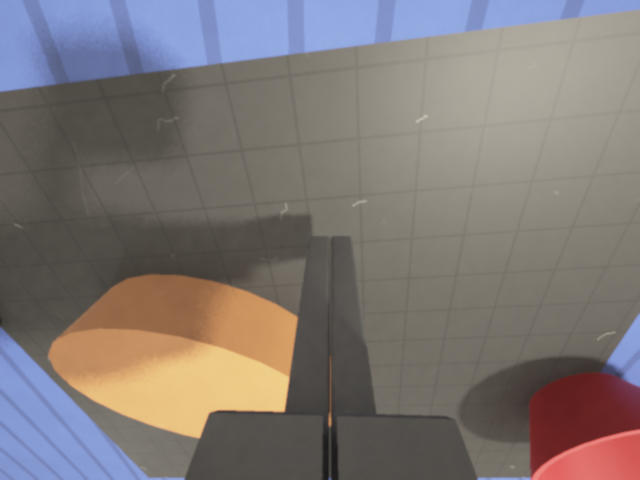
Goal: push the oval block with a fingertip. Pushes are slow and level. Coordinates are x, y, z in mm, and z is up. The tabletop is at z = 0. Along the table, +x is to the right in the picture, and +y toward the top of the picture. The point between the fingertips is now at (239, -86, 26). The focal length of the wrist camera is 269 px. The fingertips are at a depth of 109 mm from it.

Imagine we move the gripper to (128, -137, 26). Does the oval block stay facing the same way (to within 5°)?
No
